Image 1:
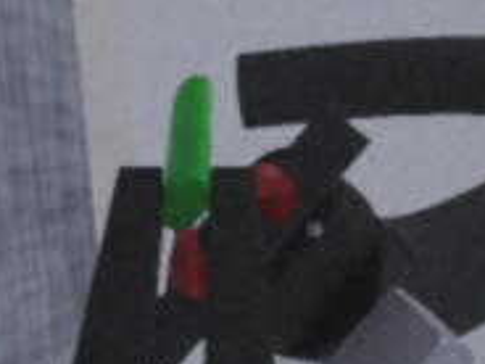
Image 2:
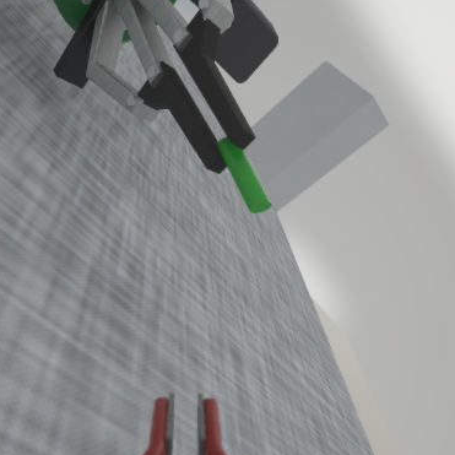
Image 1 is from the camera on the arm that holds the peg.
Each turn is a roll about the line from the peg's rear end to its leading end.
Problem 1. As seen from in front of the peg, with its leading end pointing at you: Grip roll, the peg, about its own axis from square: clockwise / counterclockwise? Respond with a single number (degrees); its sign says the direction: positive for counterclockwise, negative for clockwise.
30
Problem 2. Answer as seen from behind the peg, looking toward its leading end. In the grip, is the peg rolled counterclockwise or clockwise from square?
Clockwise
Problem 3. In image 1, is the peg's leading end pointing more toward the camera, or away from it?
Away
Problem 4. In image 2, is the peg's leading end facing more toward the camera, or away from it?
Toward
